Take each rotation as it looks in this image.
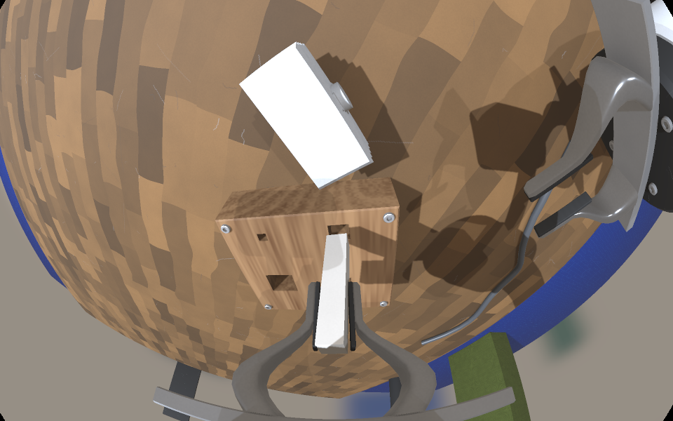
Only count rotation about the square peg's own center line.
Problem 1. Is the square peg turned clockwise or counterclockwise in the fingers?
counterclockwise
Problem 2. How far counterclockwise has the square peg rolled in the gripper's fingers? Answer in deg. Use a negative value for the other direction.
11
